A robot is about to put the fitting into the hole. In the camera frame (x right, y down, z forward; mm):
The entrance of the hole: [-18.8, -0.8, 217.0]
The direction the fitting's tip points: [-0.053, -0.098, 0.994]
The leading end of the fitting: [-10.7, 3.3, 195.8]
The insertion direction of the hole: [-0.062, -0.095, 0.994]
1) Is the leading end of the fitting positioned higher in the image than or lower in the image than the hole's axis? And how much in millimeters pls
Lower, 2 mm
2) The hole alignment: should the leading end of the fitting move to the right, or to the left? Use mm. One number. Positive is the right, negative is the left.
-7
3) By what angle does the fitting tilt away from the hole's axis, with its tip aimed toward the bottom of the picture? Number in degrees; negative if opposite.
0
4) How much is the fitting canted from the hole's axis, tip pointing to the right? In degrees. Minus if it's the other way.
1
